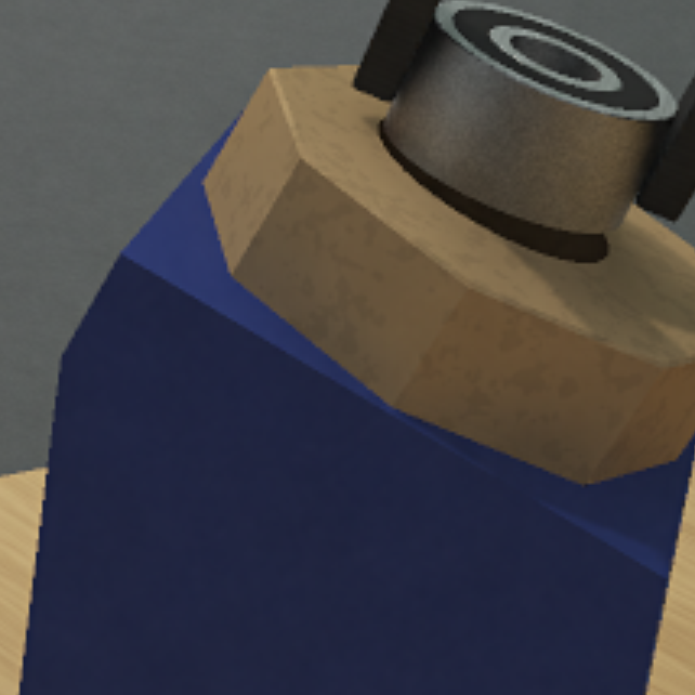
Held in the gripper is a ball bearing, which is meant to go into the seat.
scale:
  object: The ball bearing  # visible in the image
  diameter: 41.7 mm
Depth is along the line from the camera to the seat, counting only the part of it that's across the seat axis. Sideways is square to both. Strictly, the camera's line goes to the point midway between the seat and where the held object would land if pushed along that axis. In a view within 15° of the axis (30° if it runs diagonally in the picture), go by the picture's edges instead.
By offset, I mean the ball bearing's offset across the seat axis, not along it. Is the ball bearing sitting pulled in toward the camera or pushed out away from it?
Pushed out away from the camera, 3.2 mm.

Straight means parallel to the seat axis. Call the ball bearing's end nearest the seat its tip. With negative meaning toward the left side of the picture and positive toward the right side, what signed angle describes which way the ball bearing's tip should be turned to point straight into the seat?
-6°
